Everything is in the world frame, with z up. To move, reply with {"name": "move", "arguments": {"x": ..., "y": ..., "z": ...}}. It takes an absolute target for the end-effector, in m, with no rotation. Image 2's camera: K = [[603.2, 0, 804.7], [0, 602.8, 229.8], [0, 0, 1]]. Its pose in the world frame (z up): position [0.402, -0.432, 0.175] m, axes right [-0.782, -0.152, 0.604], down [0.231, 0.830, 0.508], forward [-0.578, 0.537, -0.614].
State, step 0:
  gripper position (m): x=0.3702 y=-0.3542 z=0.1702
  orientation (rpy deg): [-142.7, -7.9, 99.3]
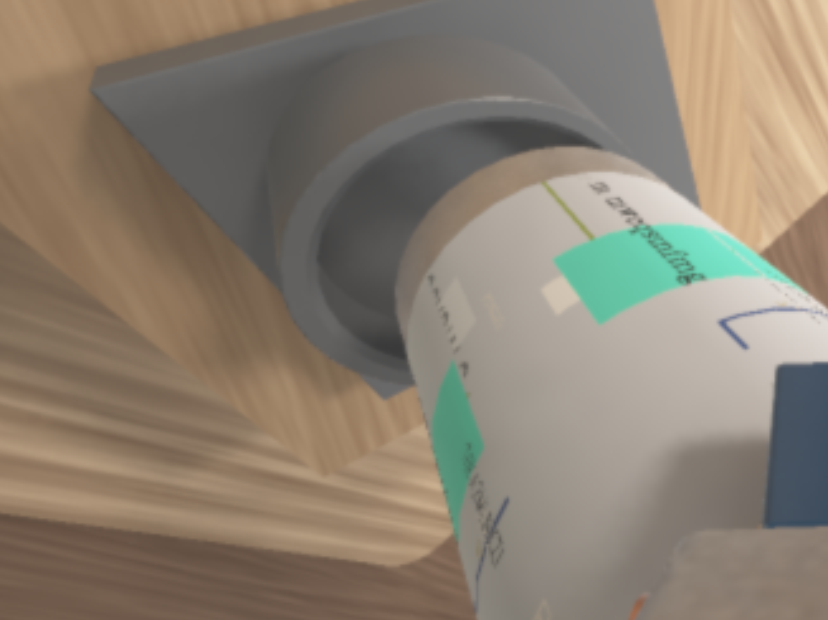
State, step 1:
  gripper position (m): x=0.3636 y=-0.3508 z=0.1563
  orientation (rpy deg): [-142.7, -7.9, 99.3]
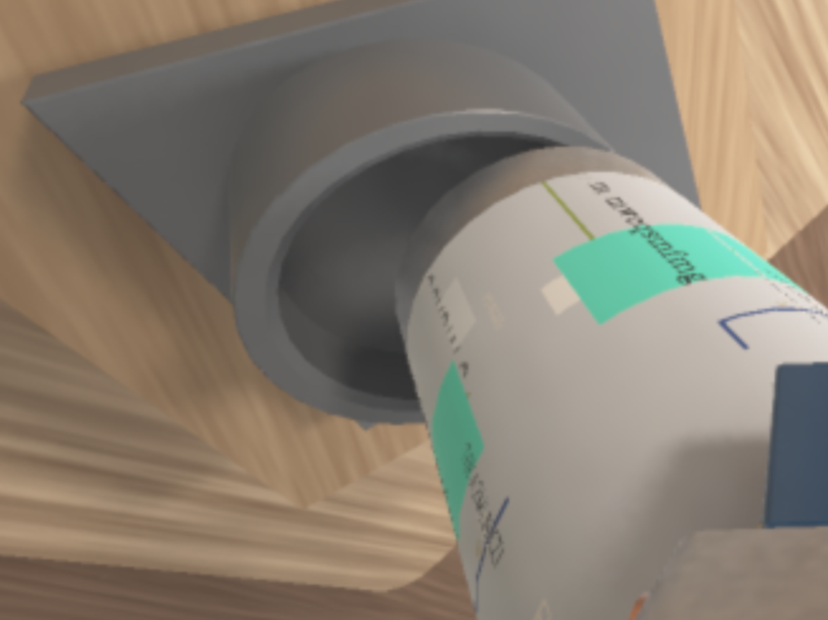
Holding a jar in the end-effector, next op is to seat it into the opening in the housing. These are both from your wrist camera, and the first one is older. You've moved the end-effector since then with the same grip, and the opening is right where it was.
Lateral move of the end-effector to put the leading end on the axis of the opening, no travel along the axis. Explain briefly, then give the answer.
Now at x=0.3636 y=-0.3508 z=0.1563
Move by x=0.0145 y=0.0032 z=0.0000
x: 0.3636 + 0.0145 = 0.3781
y: -0.3508 + 0.0032 = -0.3476
z: 0.1563 + 0.0000 = 0.1563
Final answer: {"name": "move", "arguments": {"x": 0.3781, "y": -0.3476, "z": 0.1563}}
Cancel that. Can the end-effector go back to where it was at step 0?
{"name": "move", "arguments": {"x": 0.3702, "y": -0.3542, "z": 0.1702}}
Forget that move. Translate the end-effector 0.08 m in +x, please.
{"name": "move", "arguments": {"x": 0.4436, "y": -0.3508, "z": 0.1563}}
